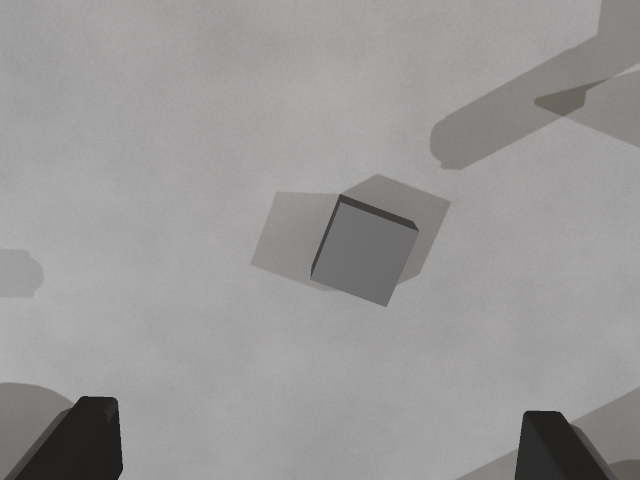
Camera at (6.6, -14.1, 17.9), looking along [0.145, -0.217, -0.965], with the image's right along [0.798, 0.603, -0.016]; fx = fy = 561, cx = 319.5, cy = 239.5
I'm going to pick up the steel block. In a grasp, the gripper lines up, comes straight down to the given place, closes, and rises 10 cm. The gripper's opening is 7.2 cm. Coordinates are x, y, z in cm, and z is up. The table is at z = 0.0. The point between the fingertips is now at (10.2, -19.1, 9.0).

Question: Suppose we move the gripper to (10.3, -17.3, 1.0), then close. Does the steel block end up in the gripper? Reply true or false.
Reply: true
